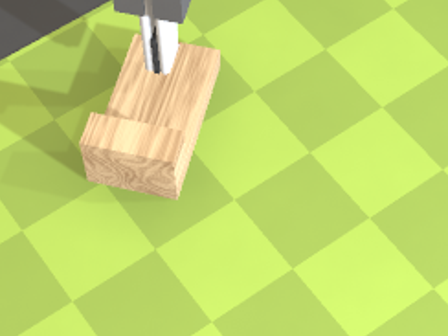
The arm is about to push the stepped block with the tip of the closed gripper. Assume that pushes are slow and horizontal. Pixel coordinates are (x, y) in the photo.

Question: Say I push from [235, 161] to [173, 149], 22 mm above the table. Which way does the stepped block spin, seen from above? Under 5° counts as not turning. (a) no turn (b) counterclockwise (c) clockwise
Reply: c
